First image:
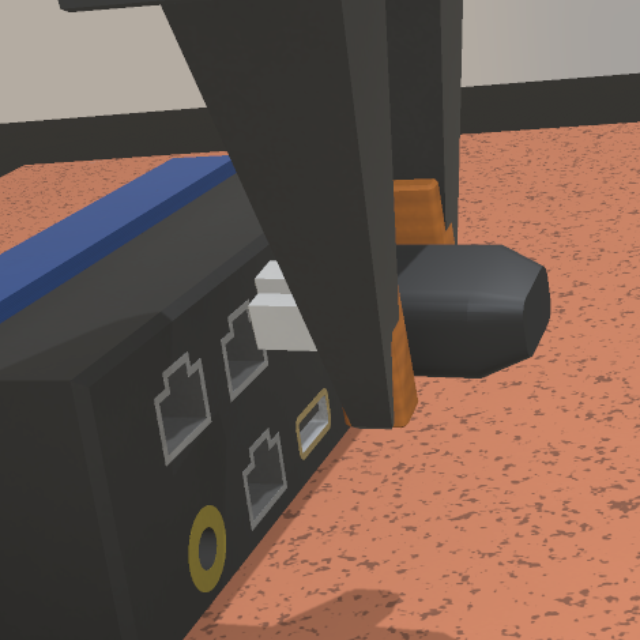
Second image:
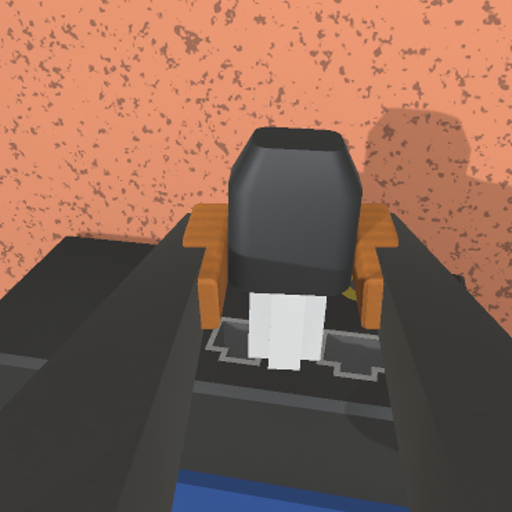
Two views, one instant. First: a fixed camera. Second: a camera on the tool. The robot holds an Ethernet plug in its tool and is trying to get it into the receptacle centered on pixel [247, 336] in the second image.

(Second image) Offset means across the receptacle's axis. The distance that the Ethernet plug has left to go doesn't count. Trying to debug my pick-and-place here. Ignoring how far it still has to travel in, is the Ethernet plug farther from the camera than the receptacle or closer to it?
Closer
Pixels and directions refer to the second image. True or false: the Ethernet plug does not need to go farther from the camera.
False
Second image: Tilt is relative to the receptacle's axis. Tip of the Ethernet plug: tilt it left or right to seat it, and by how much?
Right by 3°
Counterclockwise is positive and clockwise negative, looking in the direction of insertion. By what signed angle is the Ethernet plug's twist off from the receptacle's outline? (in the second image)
+10°
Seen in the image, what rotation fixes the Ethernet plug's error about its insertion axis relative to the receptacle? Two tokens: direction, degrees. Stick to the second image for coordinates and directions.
clockwise 10
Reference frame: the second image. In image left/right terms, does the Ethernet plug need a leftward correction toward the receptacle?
Yes
